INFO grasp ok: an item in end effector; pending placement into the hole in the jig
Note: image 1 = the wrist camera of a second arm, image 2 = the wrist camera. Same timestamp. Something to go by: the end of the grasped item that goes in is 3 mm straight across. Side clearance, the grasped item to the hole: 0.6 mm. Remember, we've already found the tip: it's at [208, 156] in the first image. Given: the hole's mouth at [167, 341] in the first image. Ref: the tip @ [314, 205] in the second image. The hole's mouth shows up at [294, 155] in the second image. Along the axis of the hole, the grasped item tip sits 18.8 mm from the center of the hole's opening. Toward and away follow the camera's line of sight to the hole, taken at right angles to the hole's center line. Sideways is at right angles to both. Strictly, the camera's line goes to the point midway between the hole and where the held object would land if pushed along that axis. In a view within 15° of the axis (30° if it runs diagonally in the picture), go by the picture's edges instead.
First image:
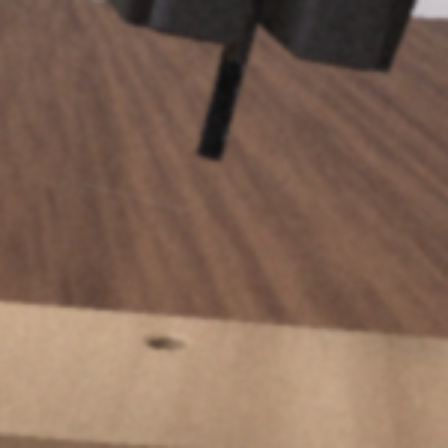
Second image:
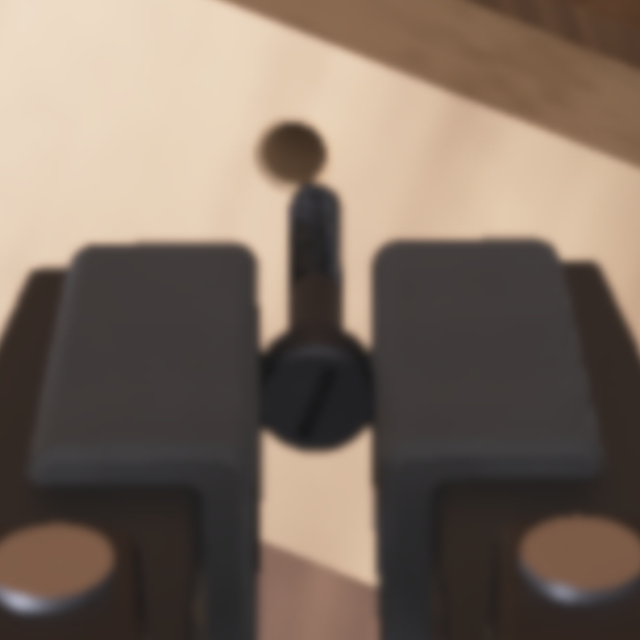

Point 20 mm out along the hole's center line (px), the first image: [180, 154]
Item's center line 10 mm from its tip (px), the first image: [232, 65]
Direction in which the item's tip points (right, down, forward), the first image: [-0.26, 0.94, 0.24]
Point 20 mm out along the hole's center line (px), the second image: [236, 277]
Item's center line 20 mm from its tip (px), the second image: [316, 396]
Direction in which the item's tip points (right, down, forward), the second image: [-0.03, -0.33, 0.94]
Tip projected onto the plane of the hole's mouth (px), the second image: [359, 98]
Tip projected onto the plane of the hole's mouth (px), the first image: [195, 326]

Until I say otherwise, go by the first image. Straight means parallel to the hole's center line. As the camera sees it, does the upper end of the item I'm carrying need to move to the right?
No

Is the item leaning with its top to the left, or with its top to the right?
Top to the right

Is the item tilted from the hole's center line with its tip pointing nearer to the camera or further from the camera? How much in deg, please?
Further, 3 degrees

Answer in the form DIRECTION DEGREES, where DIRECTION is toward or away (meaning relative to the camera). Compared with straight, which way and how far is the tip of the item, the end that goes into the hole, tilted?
away 3

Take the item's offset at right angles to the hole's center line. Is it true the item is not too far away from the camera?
No

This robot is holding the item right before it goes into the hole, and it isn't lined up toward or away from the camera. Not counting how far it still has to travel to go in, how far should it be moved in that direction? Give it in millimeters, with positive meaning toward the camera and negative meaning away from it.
+5 mm
